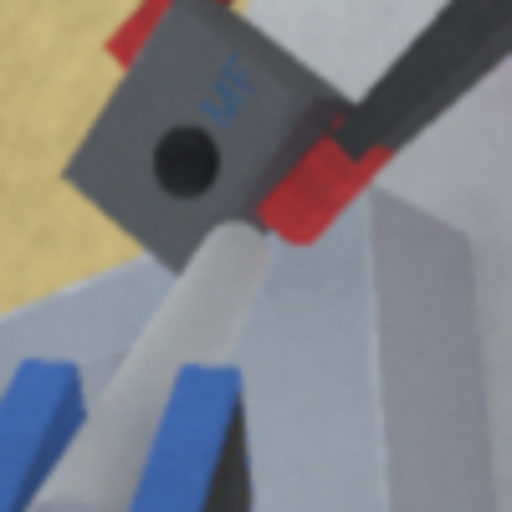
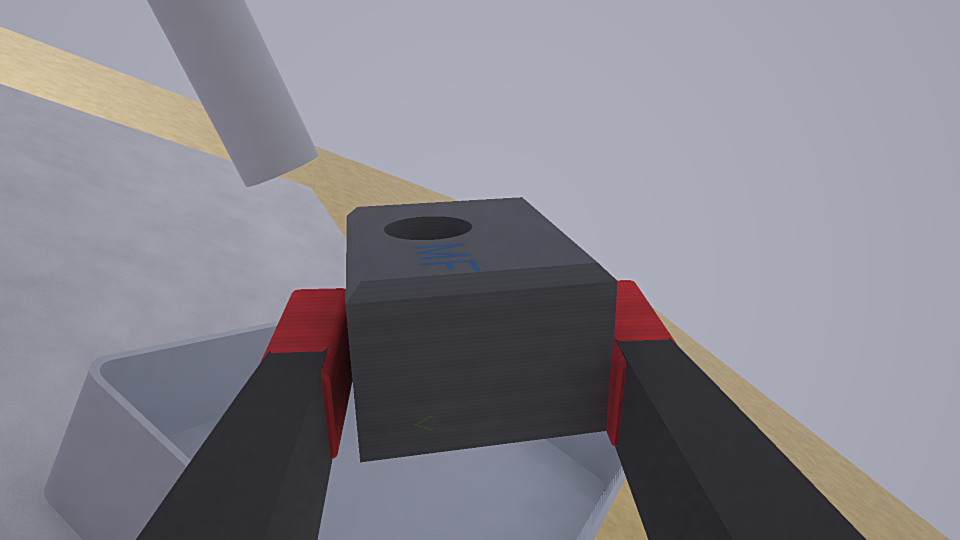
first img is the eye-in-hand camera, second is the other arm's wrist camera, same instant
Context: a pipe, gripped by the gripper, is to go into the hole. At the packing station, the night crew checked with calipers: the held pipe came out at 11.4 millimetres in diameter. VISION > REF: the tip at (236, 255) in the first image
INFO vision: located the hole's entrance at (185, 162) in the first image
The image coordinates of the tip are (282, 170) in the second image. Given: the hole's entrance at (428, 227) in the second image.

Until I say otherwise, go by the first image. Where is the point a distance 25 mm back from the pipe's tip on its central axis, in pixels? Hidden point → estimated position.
(211, 299)
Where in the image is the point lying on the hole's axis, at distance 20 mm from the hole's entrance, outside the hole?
(131, 157)
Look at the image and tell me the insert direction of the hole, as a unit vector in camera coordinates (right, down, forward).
[0.23, 0.07, 0.97]
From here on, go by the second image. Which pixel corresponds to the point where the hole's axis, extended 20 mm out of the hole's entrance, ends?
(422, 88)
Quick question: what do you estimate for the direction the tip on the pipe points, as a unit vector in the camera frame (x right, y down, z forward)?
[0.36, 0.87, 0.34]
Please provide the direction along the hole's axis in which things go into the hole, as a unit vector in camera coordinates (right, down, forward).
[0.02, 0.94, 0.33]
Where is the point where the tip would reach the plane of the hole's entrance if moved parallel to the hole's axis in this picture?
(289, 228)
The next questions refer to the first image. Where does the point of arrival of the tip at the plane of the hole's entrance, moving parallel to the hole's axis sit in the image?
(257, 254)
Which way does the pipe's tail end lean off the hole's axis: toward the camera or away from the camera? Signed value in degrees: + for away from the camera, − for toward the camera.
-15
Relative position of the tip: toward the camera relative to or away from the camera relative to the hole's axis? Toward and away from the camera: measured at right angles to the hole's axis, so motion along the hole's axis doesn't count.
Toward
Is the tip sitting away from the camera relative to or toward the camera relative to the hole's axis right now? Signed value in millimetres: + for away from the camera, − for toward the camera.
-14
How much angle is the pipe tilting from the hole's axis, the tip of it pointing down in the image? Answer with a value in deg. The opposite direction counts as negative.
-13
